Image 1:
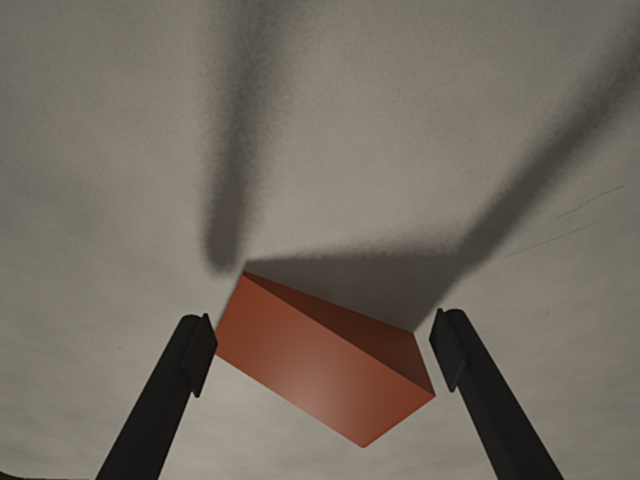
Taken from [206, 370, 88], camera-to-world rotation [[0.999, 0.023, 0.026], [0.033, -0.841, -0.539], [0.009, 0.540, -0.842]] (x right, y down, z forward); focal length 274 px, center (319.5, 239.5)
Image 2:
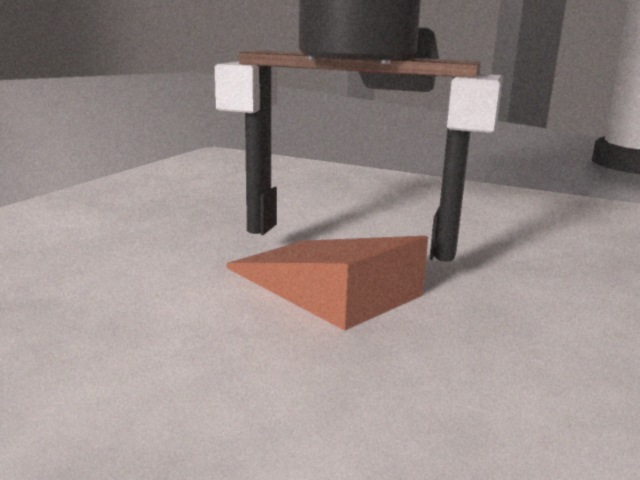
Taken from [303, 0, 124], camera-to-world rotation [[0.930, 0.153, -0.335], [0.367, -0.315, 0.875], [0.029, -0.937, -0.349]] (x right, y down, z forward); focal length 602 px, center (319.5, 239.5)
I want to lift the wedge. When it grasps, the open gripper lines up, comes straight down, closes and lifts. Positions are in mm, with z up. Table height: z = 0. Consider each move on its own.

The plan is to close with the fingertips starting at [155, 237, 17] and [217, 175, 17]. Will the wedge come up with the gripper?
No

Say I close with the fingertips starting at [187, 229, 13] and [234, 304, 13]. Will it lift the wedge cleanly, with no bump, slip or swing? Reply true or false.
true

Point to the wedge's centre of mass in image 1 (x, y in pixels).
[332, 364]
